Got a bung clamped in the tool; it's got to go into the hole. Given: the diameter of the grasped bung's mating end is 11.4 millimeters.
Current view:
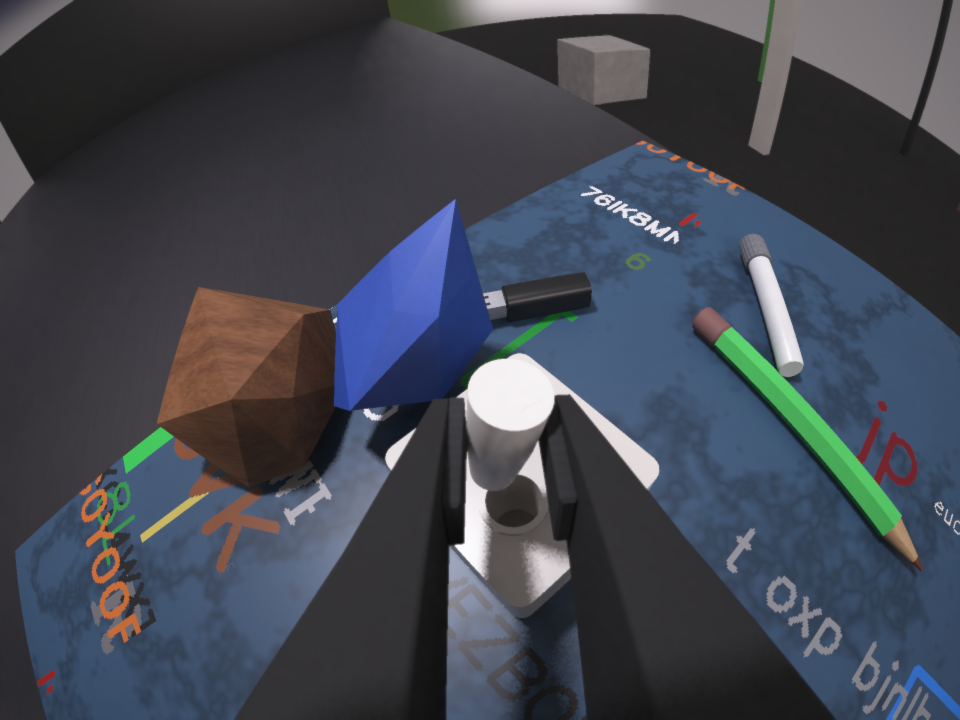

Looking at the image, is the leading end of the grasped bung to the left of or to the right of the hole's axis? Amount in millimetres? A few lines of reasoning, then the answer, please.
Bottom at (492, 469), hole at (513, 500)
Gap along the axis ≈ 14.2 mm
Pushed straight in, it lands at (497, 495)
Its miss has a component of 14.9 px to the left
Scale that way ≈ 4.75 px/mm
Offset = 14.9 / 4.75 = 3.1 mm
Answer: 3.1 mm left
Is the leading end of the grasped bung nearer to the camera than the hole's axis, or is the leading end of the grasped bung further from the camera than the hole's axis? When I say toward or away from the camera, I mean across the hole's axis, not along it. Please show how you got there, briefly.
Bottom at (492, 469), hole at (513, 500)
Gap along the axis ≈ 14.2 mm
Pushed straight in, it lands at (497, 495)
Its miss has a component of 6.4 px further from the camera
Scale that way ≈ 4.39 px/mm
Offset = 6.4 / 4.39 = 1.5 mm
Answer: Further
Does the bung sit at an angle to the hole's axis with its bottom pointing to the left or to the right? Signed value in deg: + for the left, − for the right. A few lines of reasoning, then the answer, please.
Bottom at (492, 469)
20 mm back along its center line: (507, 411)
If it were straight, that would be at (482, 415)
The difference has a component of 24.7 px to the right
At about 6.87 px/mm, that's 24.7 / 6.87 = 3.6 mm
Its back end leans asin(3.6 / 20) = 10° that way, so its bottom points to the left
Answer: 10
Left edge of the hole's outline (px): (485, 504)
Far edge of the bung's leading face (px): (490, 449)
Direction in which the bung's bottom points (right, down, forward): [-0.08, 0.63, 0.77]
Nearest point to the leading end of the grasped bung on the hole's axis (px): (511, 474)
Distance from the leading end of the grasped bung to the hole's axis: 3.5 mm
